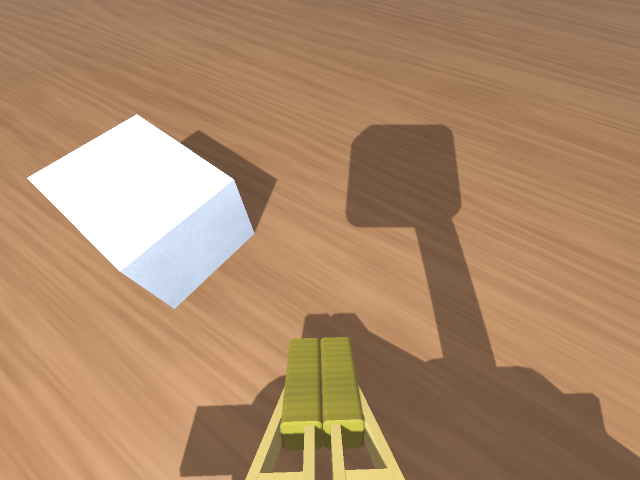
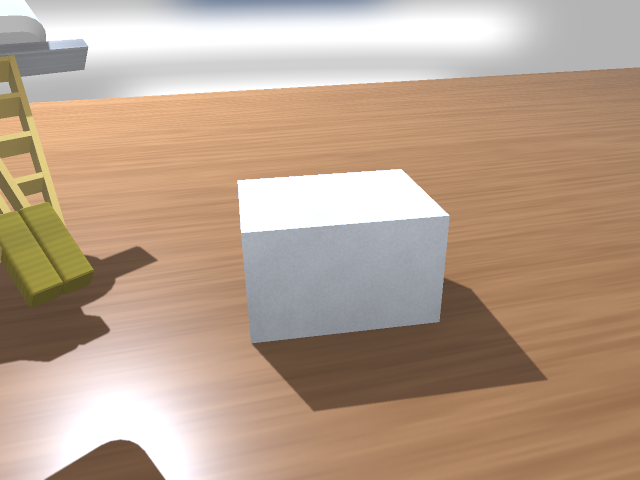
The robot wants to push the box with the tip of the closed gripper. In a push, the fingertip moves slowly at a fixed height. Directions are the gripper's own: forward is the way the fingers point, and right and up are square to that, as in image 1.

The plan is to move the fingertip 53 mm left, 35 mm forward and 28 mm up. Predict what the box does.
It slides along with almost no turn.
